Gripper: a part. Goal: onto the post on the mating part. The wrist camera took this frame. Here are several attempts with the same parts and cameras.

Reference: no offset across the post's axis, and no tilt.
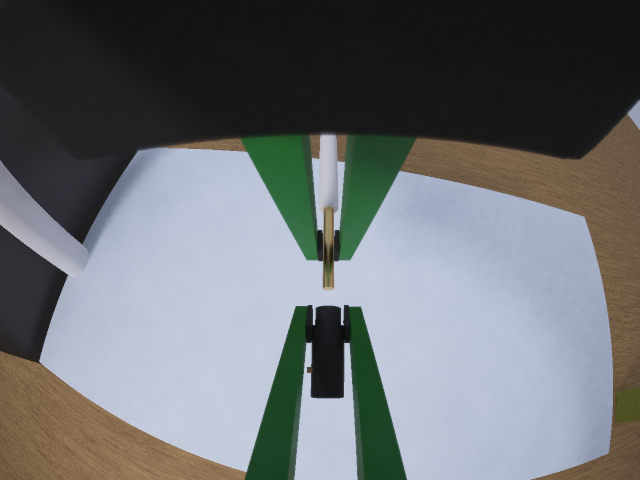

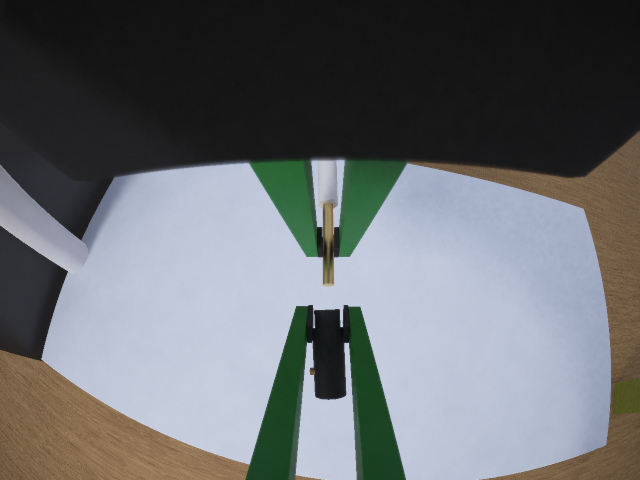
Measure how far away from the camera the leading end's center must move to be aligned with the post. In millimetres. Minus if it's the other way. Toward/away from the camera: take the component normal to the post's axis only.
1

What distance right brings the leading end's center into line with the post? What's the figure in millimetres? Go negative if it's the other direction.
1

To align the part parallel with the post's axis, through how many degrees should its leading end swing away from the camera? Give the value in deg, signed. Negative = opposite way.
10
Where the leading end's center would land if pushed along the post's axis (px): (326, 284)

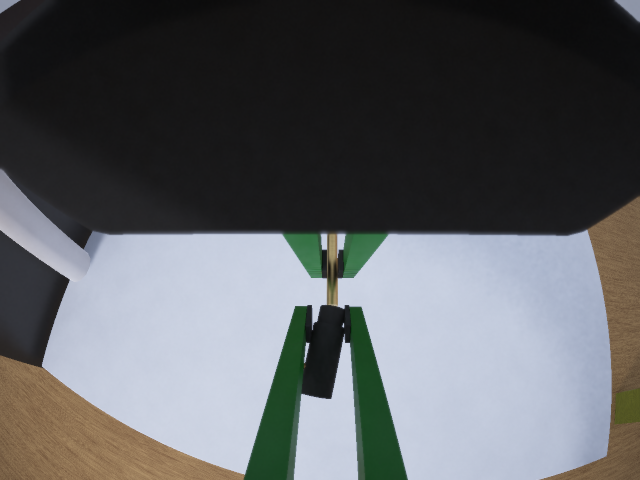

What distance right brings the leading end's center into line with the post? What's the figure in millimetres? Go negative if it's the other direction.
0
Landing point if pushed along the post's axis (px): (332, 302)

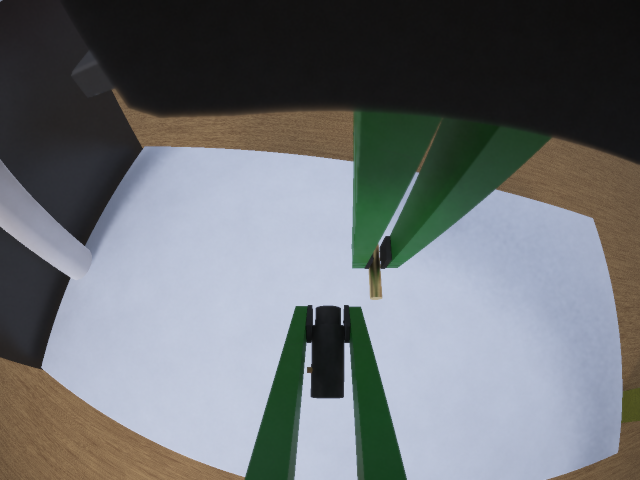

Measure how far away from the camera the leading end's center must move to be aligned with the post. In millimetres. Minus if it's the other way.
-7

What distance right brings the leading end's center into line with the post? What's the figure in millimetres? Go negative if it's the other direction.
23

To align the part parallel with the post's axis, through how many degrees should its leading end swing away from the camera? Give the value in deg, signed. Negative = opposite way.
0
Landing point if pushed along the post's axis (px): (328, 303)

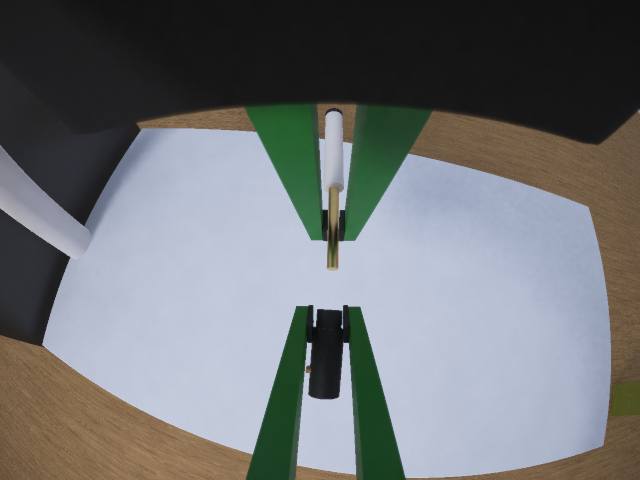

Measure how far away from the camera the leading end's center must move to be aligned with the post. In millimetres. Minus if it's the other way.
-3

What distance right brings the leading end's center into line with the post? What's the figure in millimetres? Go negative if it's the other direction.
1

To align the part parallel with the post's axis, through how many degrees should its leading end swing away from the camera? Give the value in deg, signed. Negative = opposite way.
9
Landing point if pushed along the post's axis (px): (330, 270)

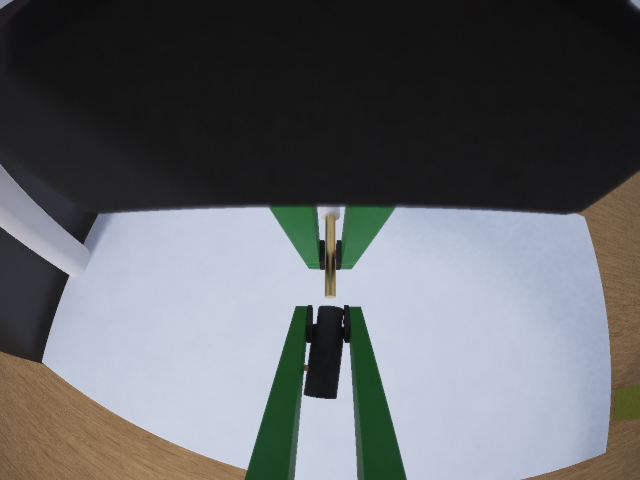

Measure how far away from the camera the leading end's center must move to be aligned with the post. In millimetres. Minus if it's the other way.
4

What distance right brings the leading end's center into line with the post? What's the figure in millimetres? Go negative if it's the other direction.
0

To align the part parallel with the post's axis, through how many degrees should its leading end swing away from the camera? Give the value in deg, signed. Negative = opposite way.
0
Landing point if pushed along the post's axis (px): (331, 295)

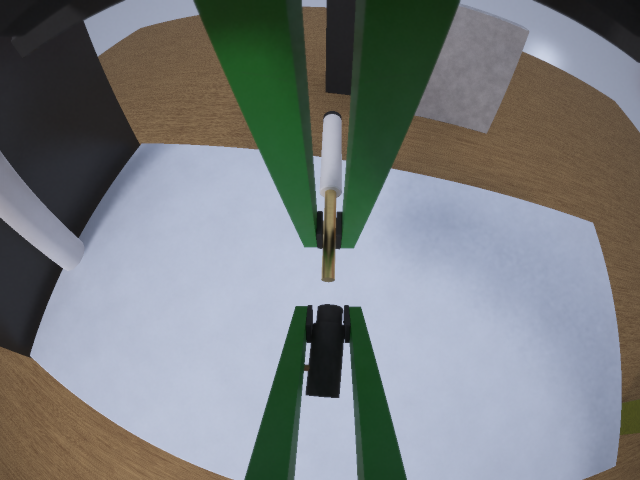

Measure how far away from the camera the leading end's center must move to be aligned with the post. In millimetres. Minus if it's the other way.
-20

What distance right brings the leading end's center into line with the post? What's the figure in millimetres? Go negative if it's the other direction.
-1

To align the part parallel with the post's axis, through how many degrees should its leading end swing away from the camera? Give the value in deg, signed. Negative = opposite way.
-3
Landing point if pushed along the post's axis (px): (330, 293)

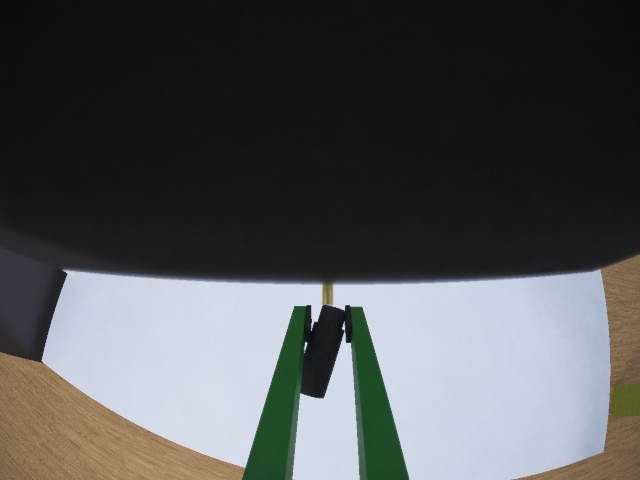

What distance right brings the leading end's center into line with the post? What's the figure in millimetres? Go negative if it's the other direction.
-3

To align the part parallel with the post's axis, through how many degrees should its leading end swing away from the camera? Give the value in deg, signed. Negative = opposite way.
1
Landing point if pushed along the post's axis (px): (334, 304)
